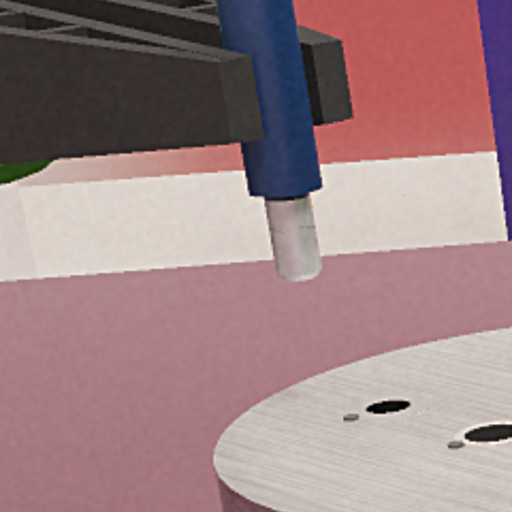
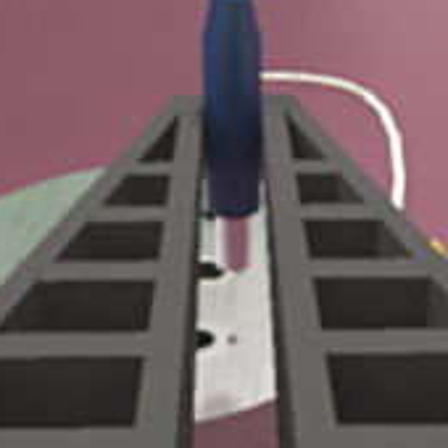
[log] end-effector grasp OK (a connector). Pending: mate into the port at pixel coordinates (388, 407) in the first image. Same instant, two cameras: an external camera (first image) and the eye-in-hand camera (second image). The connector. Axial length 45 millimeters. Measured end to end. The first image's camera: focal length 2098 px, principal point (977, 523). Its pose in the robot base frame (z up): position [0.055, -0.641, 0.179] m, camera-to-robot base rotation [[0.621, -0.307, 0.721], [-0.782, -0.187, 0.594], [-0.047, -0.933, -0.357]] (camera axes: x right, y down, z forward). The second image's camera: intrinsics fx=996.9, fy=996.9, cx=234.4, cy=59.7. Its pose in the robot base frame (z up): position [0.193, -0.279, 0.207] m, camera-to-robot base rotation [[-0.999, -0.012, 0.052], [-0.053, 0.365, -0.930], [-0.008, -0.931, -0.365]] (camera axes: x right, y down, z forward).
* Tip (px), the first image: (300, 277)
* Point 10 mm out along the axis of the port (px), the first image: (376, 332)
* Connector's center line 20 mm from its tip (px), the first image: (273, 116)
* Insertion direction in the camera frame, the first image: [0.05, 0.93, 0.36]
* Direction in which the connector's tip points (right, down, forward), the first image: [0.05, 0.93, 0.36]
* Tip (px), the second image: (233, 266)
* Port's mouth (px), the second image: (198, 339)
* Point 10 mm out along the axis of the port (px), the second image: (197, 290)
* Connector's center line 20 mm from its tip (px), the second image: (232, 153)
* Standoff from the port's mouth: 18.0 mm
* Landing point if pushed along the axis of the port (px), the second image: (234, 359)
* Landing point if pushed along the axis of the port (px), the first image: (323, 414)
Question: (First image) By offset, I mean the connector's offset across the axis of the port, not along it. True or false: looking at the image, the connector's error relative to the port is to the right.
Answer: False
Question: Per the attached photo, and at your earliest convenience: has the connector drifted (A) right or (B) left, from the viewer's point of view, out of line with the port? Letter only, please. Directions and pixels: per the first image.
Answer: B
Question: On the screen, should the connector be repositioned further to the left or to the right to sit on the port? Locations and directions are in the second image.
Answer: It should be repositioned further to the left.
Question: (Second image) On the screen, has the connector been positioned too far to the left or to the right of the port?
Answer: It has been positioned too far to the right.
